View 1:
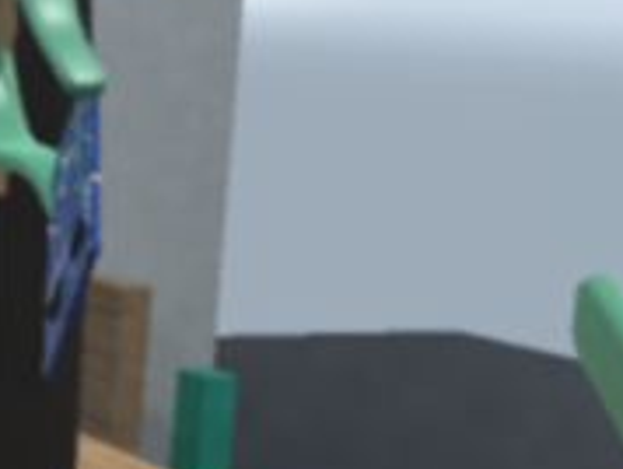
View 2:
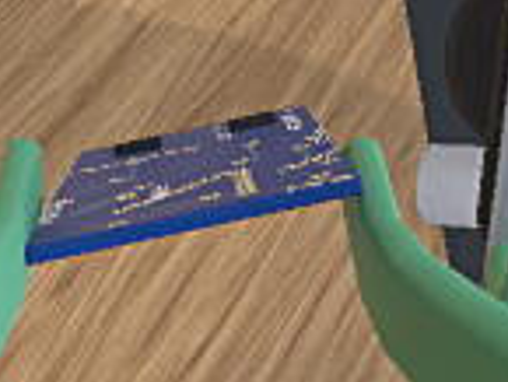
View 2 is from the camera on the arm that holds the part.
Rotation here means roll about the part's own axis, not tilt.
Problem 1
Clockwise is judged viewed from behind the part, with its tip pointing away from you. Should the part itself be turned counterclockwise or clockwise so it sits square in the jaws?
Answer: Clockwise
